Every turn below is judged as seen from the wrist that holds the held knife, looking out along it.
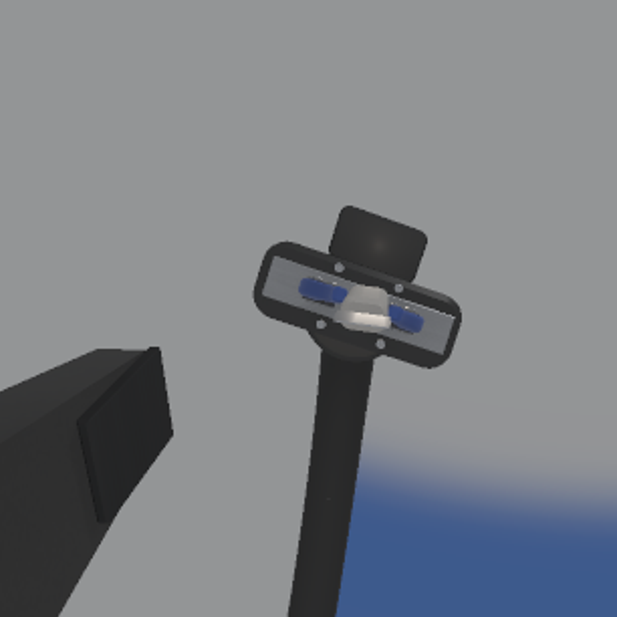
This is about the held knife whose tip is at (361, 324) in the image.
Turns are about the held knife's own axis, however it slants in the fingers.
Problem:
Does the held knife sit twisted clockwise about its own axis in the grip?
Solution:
yes
